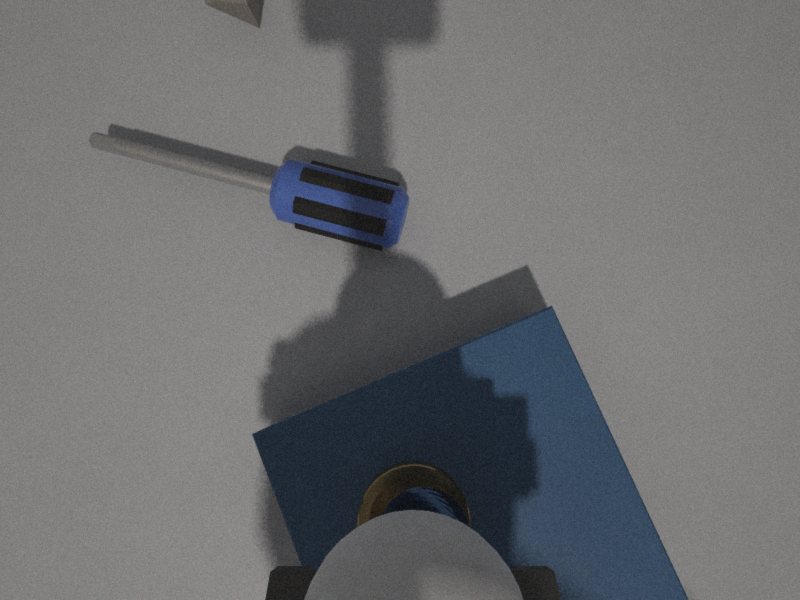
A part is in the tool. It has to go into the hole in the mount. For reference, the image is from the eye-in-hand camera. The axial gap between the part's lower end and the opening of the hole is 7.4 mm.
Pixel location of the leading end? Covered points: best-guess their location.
(424, 531)

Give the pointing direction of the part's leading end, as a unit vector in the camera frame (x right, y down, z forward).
[0.08, 0.10, 0.99]

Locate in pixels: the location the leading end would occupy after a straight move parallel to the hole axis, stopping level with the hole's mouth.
(423, 522)

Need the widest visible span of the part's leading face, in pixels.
87 px

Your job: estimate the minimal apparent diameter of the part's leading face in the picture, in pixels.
82 px

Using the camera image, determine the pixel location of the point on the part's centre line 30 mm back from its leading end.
(419, 578)

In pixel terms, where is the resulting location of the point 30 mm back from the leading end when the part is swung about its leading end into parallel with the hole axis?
(430, 574)

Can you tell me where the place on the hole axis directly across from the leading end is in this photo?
(414, 531)

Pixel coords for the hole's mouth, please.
(414, 523)

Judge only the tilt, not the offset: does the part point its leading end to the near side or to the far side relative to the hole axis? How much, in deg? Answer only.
Near side, 1°
